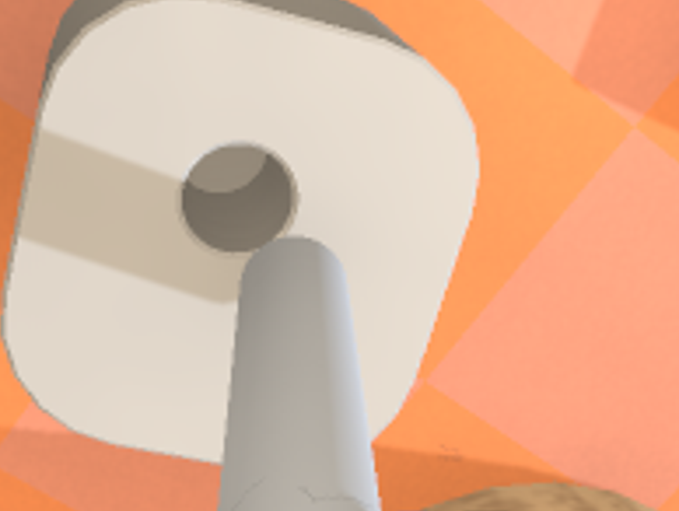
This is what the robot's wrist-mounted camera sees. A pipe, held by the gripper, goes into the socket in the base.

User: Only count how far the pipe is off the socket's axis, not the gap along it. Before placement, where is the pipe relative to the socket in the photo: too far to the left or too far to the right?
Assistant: It's too far to the right.
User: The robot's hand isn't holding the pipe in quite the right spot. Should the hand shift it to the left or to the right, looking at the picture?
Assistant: It should shift it to the left.
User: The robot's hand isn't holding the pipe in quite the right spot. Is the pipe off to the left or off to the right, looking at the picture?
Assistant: It's off to the right.
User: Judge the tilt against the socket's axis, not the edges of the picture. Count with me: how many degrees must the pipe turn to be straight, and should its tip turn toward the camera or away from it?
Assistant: 5 degrees, toward the camera.
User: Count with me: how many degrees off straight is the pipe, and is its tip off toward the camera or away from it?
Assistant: 5 degrees, away from the camera.
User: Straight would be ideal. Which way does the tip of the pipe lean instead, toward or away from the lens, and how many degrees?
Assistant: Away from the lens, 5°
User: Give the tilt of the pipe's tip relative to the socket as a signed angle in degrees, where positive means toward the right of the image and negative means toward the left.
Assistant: +6°
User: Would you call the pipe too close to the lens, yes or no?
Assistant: No
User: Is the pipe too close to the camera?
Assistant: No.
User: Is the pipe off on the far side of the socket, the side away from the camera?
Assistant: Yes
